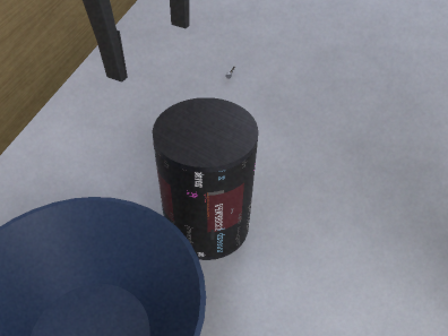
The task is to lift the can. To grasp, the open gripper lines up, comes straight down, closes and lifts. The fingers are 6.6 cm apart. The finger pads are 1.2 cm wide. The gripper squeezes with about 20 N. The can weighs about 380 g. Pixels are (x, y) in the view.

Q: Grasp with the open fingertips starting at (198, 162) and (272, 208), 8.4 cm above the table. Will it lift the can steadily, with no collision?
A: No
